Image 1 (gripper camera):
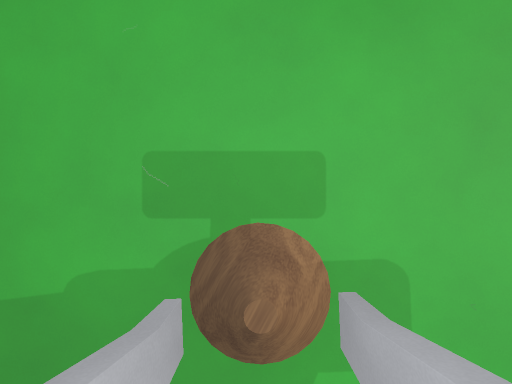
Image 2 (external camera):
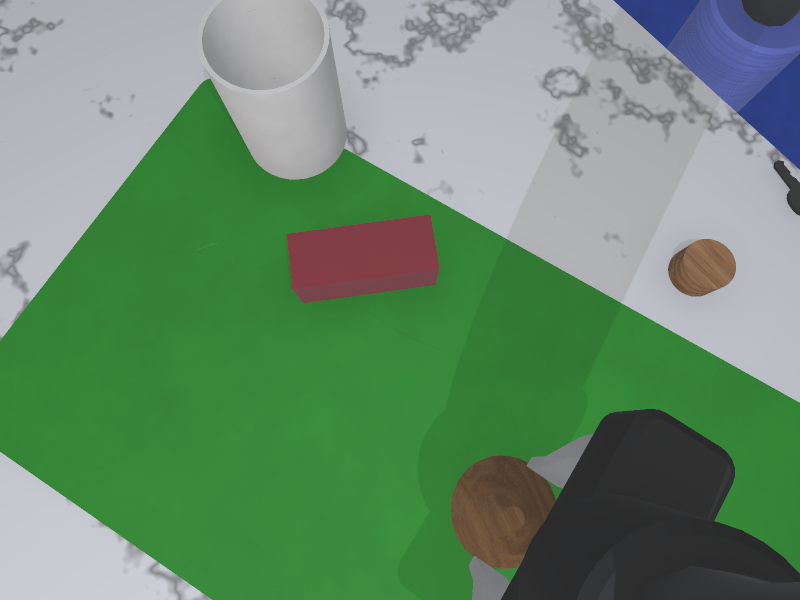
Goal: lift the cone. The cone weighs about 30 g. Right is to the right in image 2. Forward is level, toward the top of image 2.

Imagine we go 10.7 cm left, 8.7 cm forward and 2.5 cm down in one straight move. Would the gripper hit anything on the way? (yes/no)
no
